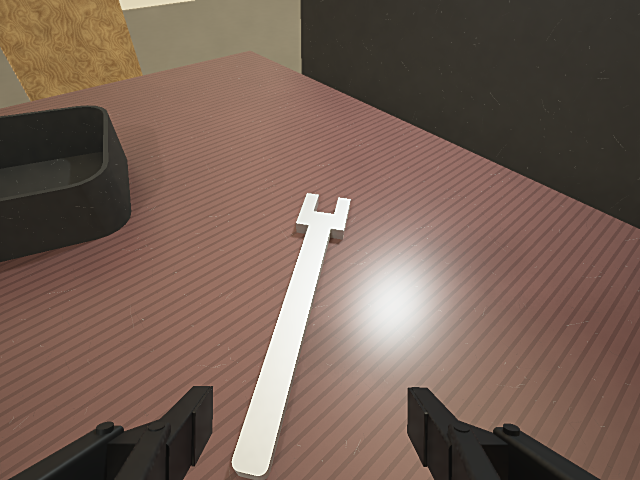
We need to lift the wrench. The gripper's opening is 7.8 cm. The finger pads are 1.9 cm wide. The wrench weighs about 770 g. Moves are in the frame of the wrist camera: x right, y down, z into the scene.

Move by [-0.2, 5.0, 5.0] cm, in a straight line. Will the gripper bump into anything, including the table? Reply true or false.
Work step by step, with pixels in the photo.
Path of the gripper's tip: [310, 409] to [310, 457]
Height above the table: 11.4 cm to 4.3 cm
Nothing is in the way.
Answer: false

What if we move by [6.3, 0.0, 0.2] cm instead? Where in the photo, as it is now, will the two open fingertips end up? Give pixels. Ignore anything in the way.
[369, 406] and [559, 407]

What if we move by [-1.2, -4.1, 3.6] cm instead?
[211, 293] and [366, 295]

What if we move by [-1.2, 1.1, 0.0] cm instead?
[182, 437] and [377, 437]

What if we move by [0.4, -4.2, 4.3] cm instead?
[244, 289] and [393, 290]
